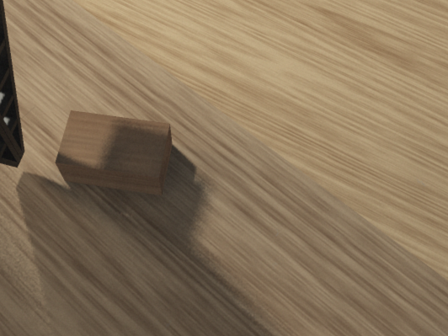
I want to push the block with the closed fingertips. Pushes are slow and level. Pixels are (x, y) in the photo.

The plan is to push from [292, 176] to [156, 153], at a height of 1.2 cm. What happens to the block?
It slides along with almost no turn.
